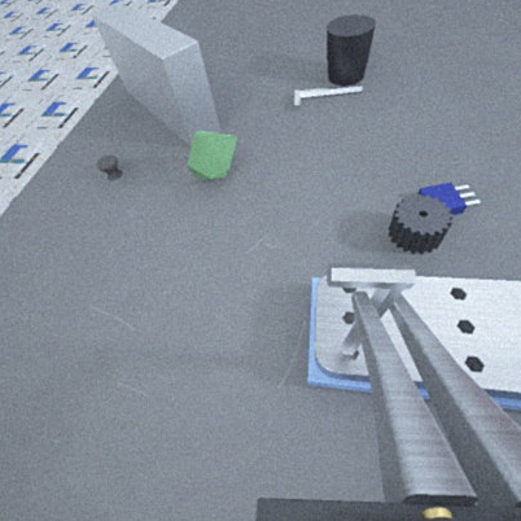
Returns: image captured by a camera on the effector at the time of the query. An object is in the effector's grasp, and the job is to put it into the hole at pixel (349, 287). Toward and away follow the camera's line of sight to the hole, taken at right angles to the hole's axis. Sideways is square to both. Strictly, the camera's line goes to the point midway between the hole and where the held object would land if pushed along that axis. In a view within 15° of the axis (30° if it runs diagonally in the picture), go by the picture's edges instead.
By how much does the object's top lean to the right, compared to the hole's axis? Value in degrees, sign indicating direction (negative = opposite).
8
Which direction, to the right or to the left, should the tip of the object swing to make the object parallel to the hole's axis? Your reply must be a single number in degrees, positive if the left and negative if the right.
-8
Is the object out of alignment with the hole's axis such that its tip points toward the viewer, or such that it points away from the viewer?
toward
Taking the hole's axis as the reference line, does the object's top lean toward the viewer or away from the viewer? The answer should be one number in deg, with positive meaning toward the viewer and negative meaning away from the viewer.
-6
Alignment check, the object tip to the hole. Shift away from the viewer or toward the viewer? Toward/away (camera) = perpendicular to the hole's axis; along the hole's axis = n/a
away
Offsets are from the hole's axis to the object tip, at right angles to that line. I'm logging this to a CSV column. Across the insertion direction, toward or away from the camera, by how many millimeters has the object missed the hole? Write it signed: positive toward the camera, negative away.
40
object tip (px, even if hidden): x=346, y=348
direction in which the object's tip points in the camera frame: [-0.01, 0.60, 0.80]
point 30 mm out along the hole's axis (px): x=354, y=261
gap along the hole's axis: 9 mm
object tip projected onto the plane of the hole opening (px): x=345, y=353
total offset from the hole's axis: 41 mm
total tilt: 10°
